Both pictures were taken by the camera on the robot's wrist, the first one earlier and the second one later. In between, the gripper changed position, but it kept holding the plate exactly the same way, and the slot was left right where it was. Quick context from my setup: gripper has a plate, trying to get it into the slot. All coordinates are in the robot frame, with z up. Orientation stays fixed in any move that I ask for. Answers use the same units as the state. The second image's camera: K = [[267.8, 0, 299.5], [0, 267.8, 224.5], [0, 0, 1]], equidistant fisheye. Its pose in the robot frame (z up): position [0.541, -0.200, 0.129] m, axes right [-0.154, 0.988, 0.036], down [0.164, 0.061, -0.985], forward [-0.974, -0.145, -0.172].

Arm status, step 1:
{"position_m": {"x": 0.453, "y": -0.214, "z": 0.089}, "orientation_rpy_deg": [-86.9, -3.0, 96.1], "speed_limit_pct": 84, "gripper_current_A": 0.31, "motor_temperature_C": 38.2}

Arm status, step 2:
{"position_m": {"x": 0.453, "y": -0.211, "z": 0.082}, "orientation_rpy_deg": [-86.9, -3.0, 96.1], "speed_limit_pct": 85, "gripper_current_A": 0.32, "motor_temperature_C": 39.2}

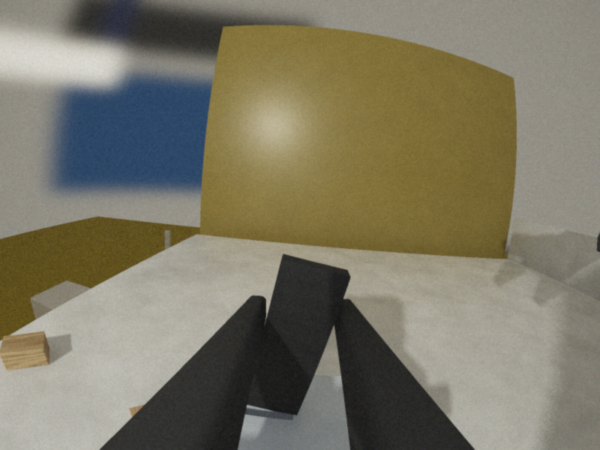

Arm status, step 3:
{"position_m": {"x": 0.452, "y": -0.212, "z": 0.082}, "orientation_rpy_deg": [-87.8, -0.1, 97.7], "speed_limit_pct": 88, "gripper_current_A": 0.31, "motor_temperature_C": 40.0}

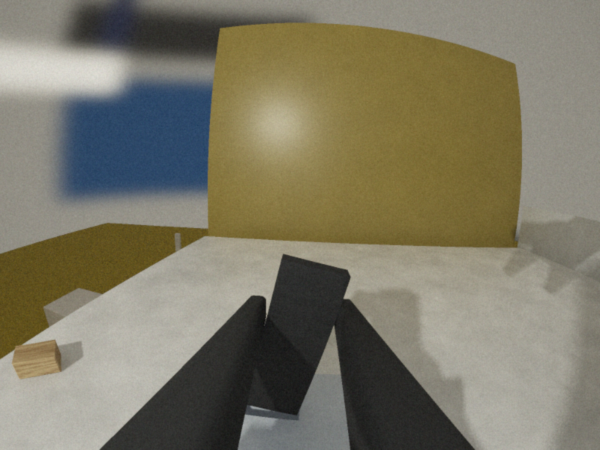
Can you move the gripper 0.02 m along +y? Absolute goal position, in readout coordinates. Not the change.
{"x": 0.452, "y": -0.192, "z": 0.082}

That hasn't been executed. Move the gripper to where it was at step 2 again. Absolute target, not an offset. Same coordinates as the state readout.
{"x": 0.453, "y": -0.211, "z": 0.082}

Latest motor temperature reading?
40.0 C
